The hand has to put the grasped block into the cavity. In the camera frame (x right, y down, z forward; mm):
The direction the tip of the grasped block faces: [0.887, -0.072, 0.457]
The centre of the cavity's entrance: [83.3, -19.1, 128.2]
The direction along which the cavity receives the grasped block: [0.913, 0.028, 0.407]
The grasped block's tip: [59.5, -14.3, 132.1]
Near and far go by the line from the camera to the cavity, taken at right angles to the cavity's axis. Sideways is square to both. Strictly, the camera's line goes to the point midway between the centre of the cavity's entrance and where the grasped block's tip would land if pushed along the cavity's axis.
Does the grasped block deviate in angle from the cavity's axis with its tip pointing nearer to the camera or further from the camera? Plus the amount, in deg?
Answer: 4° further
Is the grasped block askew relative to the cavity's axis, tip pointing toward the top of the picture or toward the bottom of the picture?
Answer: Up
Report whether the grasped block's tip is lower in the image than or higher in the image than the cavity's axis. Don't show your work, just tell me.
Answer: Lower
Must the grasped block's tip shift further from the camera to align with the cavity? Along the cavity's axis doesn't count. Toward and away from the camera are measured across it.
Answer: No
